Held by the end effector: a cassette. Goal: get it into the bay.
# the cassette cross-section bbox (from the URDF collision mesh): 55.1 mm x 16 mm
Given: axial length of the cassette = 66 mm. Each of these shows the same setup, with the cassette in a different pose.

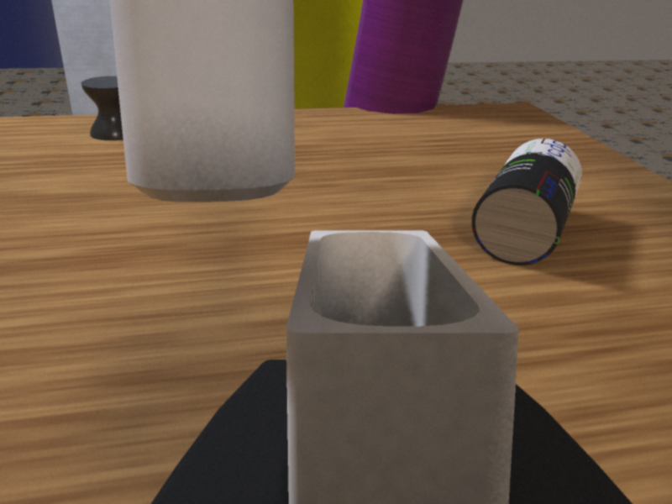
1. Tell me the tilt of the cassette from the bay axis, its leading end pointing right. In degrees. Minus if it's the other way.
0

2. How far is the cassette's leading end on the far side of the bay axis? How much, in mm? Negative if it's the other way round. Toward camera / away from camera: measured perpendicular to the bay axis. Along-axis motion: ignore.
-1.0

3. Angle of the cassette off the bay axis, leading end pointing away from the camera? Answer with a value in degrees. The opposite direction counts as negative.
8
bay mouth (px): [379, 263]
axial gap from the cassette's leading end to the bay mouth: 15.0 mm

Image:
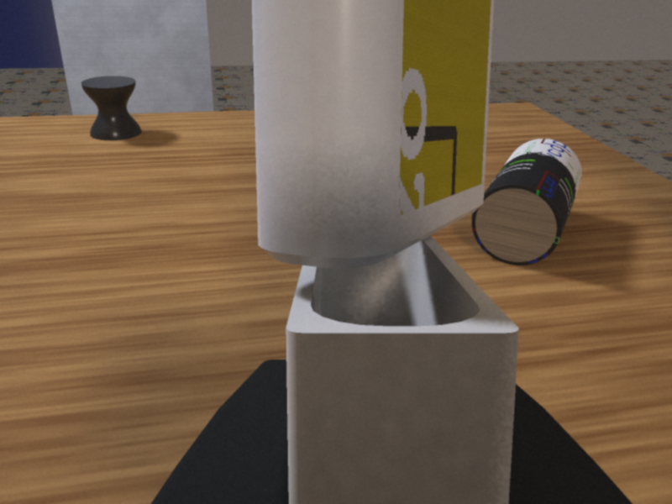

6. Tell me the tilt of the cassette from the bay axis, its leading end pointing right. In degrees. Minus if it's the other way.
0

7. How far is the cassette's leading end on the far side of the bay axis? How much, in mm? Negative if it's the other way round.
4.5

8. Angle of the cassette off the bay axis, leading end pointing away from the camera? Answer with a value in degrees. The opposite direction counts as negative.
1
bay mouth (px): [379, 263]
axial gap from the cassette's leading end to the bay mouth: 4.3 mm

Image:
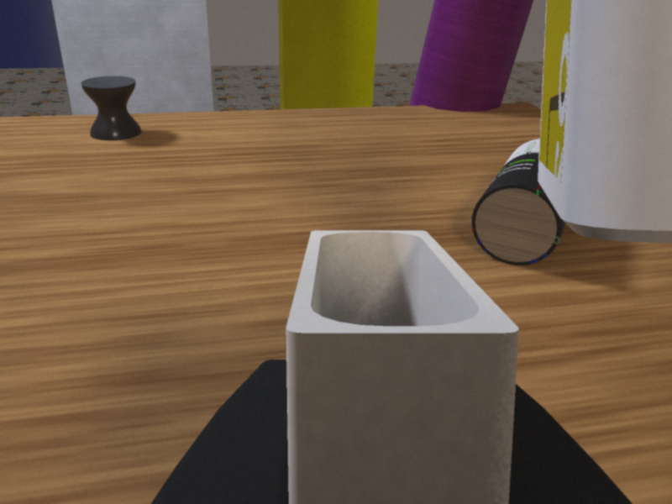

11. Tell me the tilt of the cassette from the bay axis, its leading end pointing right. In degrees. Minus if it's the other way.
1

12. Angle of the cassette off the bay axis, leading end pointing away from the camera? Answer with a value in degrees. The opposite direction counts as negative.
1
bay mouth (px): [379, 263]
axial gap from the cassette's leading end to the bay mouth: 8.1 mm

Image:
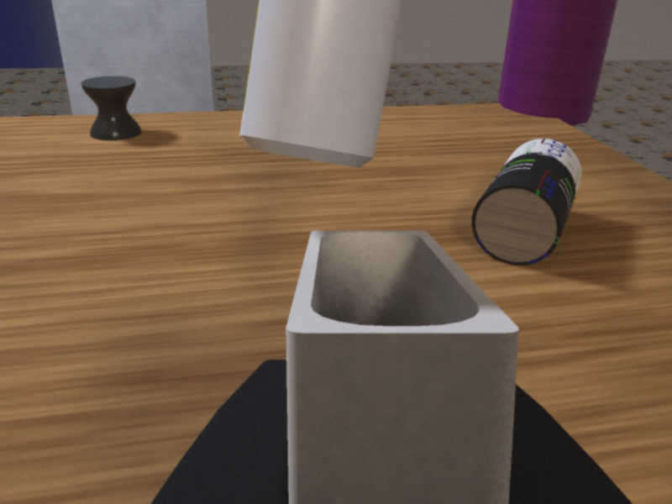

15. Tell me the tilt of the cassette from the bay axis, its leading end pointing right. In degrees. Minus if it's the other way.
-10

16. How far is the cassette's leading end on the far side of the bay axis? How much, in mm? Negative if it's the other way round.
11.5

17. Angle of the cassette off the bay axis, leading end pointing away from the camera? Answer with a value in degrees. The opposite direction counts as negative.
-2
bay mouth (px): [379, 263]
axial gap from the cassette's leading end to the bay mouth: 14.7 mm

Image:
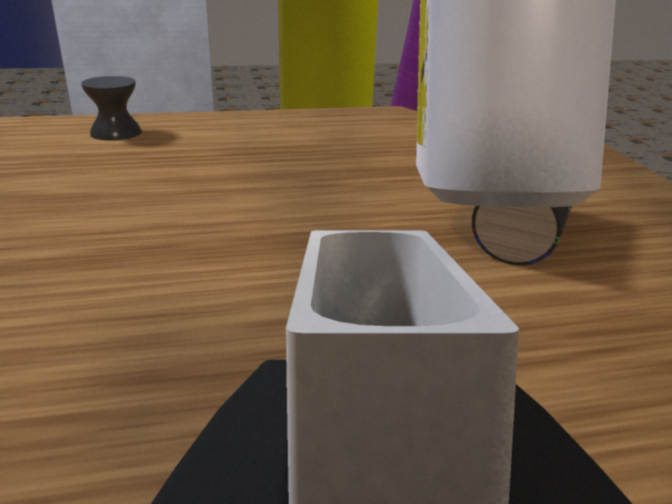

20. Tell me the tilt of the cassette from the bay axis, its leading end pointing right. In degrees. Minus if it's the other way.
0

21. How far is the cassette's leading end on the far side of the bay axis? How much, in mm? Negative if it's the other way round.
-1.7

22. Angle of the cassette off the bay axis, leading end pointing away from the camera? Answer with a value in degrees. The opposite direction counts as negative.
0
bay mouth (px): [379, 263]
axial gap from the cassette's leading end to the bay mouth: 11.3 mm

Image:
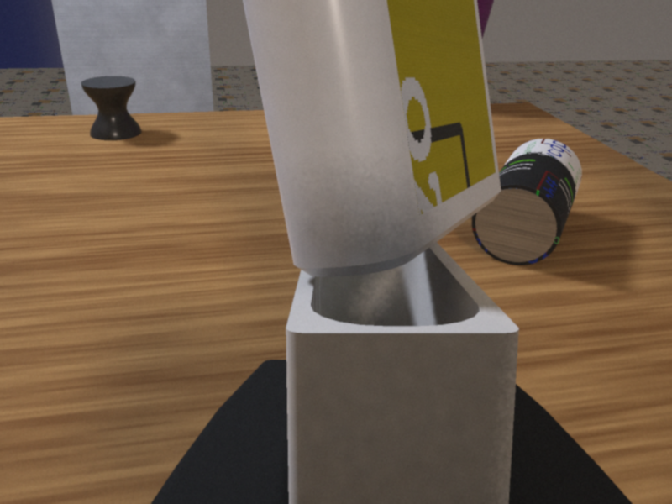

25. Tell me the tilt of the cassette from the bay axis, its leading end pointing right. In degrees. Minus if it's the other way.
10

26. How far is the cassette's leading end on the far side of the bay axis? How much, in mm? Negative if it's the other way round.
8.7
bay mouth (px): [379, 263]
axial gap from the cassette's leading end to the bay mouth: 3.7 mm

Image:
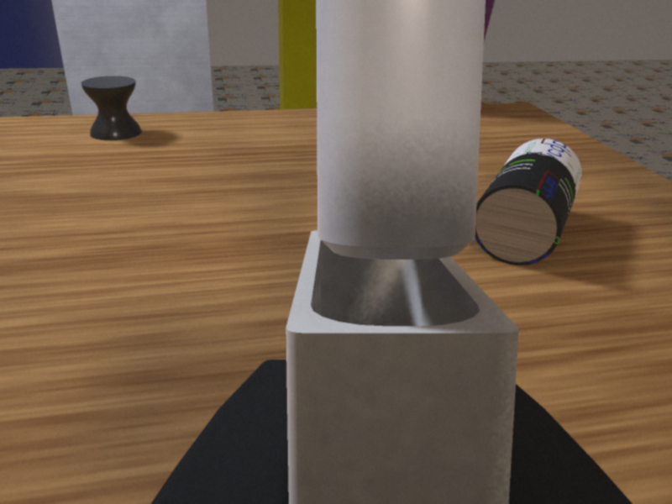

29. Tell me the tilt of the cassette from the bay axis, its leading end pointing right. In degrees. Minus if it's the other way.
0

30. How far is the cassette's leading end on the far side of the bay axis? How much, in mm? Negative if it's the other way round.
0.0

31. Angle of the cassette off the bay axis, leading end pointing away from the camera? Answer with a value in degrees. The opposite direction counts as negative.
0
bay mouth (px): [379, 263]
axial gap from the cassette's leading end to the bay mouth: 5.9 mm
